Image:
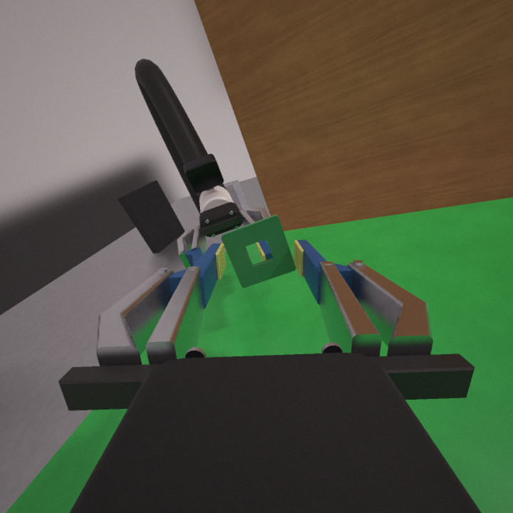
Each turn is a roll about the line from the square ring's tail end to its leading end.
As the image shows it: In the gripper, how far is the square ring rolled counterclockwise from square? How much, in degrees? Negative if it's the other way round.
18.1
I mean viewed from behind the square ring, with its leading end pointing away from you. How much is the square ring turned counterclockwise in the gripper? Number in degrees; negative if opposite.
18.1
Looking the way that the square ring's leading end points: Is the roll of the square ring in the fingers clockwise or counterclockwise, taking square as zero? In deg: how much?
18.1° counterclockwise
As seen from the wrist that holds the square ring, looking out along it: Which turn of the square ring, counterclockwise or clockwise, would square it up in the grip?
clockwise
